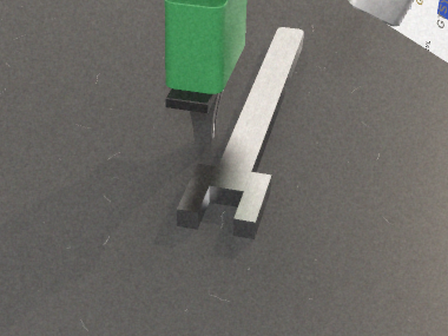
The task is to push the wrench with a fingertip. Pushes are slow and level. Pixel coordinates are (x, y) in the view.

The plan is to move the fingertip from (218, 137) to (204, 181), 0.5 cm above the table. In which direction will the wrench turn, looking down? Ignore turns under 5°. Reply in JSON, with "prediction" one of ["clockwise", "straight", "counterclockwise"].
{"prediction": "straight"}
